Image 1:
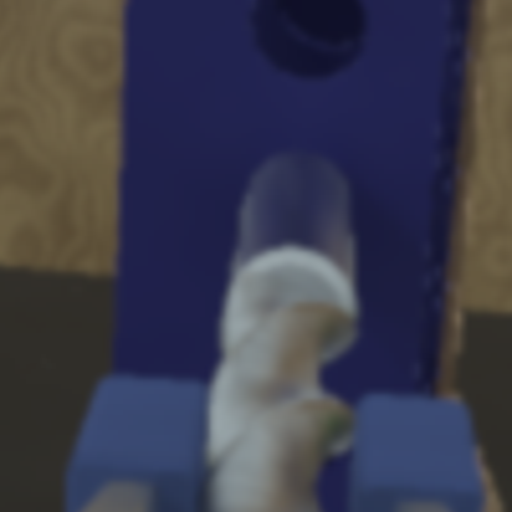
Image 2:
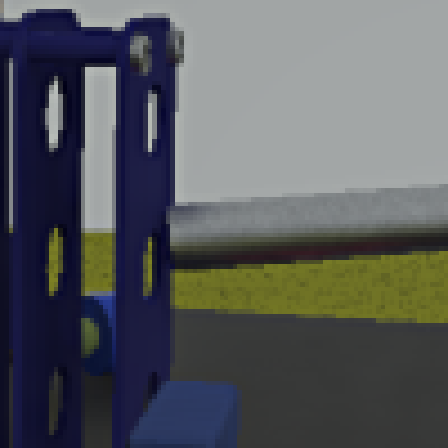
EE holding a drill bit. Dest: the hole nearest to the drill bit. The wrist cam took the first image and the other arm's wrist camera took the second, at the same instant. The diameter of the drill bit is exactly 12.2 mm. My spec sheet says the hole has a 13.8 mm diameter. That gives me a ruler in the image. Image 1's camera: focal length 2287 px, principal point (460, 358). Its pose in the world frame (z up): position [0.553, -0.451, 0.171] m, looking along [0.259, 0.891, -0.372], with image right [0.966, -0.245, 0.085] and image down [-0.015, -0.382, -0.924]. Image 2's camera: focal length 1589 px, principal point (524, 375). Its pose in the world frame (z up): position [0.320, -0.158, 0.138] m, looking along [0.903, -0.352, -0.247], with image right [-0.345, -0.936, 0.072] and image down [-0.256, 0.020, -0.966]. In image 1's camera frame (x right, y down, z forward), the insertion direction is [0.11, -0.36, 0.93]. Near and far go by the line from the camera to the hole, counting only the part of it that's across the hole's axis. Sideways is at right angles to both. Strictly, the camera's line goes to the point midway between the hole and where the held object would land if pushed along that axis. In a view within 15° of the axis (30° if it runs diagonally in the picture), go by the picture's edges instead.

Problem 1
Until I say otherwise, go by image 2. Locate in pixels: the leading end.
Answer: (166, 238)

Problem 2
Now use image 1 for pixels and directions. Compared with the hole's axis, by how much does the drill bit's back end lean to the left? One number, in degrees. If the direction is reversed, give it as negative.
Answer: -5

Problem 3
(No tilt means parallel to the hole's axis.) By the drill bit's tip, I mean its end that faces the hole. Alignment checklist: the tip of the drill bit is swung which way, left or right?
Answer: left

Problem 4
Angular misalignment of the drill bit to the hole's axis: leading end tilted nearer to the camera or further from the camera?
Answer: Further

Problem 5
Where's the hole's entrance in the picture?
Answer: (294, 239)

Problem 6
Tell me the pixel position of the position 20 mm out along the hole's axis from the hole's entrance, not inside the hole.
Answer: (263, 295)

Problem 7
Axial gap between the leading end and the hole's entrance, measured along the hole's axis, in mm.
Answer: 2.0 mm

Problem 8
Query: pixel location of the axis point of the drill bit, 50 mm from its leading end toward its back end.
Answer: (291, 301)

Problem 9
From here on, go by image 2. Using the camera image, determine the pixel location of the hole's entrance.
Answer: (153, 268)

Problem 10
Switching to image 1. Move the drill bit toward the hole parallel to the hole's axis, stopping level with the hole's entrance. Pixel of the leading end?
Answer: (301, 195)

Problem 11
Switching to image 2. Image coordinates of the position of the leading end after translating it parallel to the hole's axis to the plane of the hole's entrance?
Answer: (155, 237)

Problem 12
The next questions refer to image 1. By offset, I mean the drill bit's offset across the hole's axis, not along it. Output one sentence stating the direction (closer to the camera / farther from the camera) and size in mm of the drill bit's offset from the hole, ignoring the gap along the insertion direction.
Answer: The drill bit is 5.2 mm closer to the camera.

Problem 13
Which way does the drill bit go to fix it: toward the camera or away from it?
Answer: Away from the camera, 5.2 mm.

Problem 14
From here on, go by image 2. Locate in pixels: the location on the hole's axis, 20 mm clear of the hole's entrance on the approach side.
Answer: (265, 276)

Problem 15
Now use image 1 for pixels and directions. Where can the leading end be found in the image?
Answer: (298, 200)

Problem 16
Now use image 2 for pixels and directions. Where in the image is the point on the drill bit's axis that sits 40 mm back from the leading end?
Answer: (389, 222)

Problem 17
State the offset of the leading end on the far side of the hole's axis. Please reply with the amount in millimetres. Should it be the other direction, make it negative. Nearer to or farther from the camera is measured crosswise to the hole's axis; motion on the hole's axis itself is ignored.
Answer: -0.5

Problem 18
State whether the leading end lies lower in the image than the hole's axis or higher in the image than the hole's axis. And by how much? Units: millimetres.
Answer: Higher, 5.5 mm

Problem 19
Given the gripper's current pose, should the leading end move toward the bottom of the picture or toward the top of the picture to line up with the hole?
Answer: Down

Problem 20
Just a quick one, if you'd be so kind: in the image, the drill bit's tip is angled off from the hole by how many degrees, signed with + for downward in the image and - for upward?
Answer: +9°
